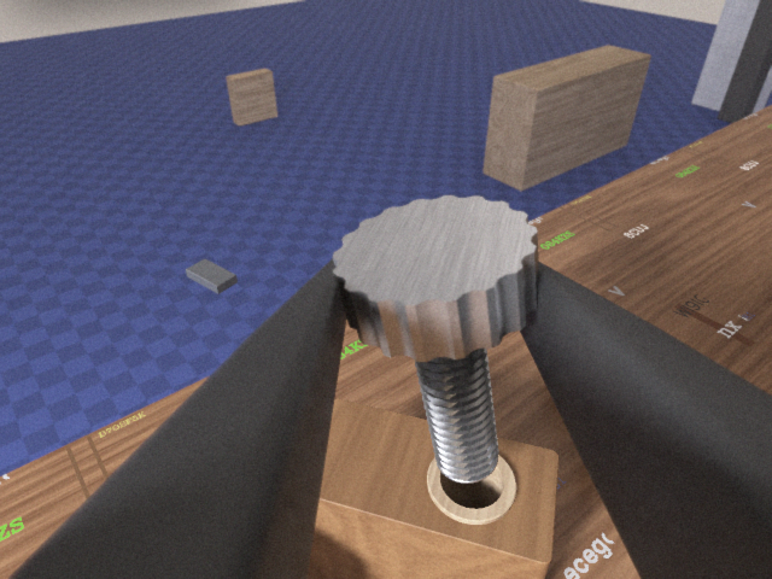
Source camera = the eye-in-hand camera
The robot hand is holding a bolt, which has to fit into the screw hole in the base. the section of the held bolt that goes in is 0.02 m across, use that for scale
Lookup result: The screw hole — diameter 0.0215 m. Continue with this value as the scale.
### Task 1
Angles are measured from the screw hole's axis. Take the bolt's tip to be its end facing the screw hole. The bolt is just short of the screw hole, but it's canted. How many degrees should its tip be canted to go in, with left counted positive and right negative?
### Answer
+11°
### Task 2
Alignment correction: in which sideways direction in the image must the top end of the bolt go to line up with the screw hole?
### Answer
Right
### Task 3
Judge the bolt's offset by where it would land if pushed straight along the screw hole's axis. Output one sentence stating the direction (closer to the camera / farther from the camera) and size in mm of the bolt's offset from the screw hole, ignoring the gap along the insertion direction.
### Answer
The bolt is 4.6 mm closer to the camera.
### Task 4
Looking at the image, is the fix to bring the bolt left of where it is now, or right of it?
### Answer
The fix is to bring it right.
